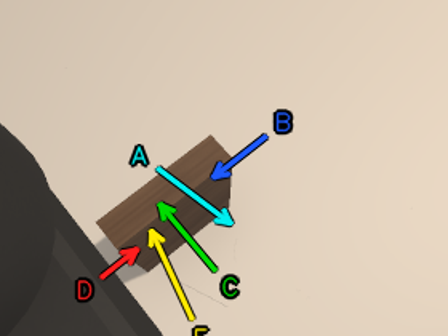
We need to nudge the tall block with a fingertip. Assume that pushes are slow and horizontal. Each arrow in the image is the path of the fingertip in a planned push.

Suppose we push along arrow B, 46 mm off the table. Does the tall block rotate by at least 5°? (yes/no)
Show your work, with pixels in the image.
The push goes from (265, 136) to (214, 177).
In the image, it goes mostly left.
The center of mass is at (175, 213). Projected to the push's height, it's at (173, 209).
The push's line passes through the center of mass.
Pushing left, through the center of mass, slides it with almost no turn.
Answer: no
